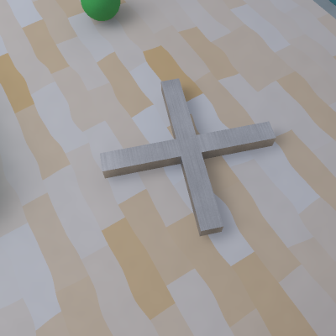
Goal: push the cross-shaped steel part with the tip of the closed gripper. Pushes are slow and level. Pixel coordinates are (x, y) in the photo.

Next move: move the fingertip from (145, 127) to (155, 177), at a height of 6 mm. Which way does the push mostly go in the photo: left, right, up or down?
down

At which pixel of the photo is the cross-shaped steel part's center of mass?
(188, 149)

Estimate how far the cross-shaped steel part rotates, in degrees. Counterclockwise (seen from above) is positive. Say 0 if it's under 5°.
28
